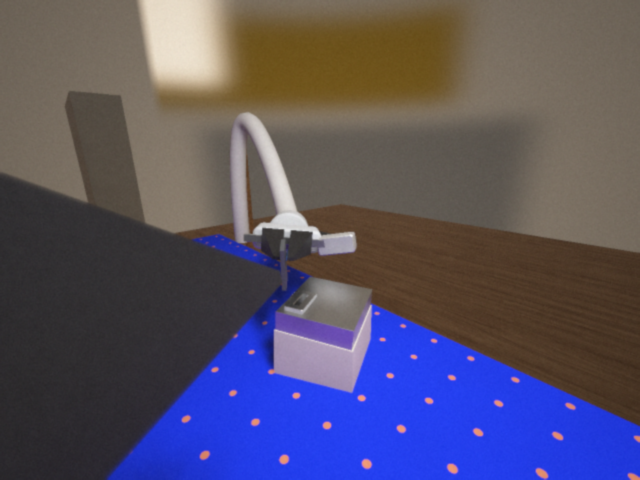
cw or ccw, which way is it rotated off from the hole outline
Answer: ccw
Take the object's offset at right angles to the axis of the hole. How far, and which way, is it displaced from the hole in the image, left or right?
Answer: 17.7 mm left
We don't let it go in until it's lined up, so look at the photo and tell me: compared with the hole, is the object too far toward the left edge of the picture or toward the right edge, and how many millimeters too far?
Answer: Toward the left edge, 17.7 mm
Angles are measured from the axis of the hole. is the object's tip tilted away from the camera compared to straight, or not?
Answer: yes
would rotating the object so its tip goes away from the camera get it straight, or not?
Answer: no
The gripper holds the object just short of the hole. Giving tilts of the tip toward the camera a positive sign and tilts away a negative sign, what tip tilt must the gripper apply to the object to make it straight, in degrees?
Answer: +9°
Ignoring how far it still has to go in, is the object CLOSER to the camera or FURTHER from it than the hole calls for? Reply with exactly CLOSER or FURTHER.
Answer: FURTHER
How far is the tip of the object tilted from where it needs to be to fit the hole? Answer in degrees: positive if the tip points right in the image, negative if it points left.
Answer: +3°
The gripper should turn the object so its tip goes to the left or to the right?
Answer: So the tip goes to the left.
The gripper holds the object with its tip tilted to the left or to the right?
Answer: The tip is tilted to the right.
